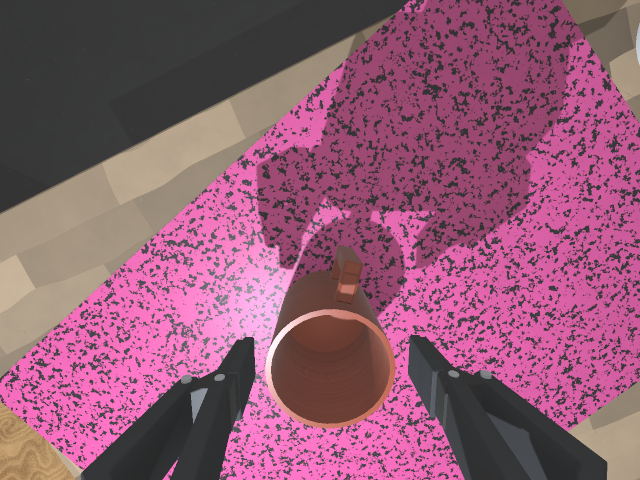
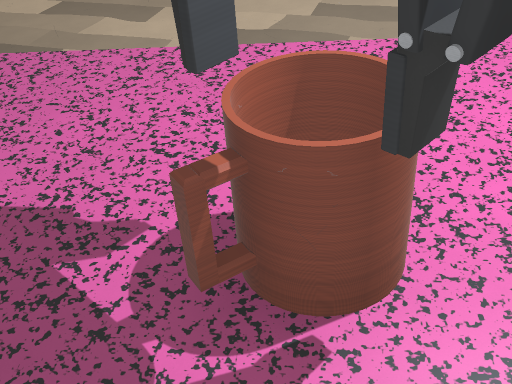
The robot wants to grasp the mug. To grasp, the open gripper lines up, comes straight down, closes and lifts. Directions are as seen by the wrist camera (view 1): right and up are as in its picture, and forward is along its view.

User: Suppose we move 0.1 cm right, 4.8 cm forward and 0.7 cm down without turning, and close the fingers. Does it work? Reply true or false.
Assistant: true

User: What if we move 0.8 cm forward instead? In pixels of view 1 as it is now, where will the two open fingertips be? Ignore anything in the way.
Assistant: (257, 352) and (404, 350)

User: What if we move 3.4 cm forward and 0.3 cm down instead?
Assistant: (265, 341) and (394, 340)

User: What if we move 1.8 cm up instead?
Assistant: (254, 327) and (408, 325)

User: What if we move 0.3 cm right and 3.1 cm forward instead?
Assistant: (269, 339) and (399, 337)

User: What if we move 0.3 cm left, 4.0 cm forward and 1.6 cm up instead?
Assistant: (263, 313) and (388, 312)

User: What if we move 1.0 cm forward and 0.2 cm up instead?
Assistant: (258, 346) and (403, 344)

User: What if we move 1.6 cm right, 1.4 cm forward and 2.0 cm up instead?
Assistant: (284, 317) and (426, 315)

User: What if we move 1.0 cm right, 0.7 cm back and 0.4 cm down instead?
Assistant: (269, 369) and (429, 366)
